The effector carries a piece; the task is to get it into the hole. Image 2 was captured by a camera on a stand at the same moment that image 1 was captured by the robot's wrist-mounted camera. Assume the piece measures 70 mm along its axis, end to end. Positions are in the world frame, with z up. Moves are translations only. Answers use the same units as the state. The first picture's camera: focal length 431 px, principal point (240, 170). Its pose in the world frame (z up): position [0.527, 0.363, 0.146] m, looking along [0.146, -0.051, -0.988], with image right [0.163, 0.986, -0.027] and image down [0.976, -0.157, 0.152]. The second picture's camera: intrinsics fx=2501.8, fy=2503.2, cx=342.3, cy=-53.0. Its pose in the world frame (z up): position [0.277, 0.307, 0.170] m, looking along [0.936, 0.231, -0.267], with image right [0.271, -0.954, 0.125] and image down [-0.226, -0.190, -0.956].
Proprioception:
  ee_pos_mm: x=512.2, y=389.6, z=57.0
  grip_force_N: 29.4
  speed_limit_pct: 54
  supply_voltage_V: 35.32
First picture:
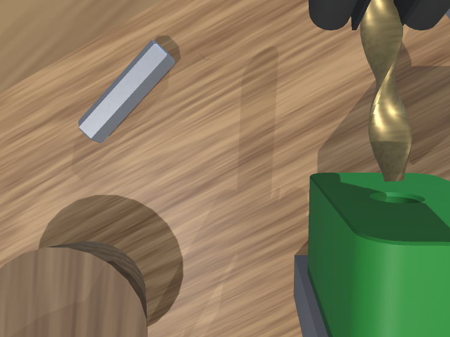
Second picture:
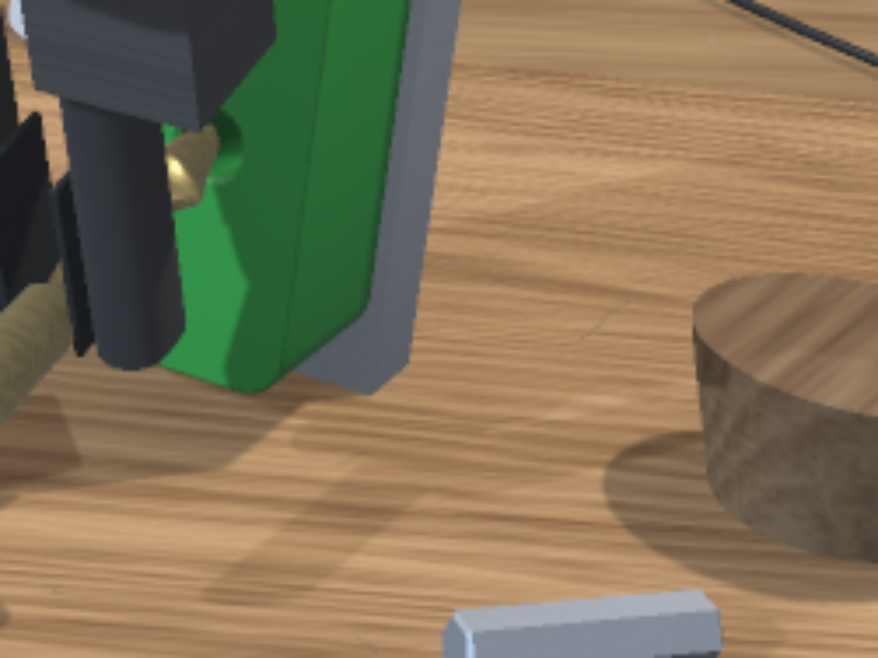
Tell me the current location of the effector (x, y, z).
x=512.2, y=389.6, z=57.0
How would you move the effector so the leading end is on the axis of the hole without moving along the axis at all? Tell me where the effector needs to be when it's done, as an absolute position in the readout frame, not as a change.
x=512.3, y=390.4, z=56.7
